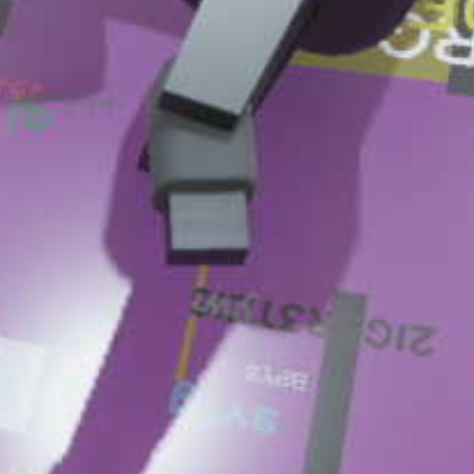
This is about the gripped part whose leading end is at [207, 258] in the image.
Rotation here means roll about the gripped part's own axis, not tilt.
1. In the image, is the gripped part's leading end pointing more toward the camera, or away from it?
toward
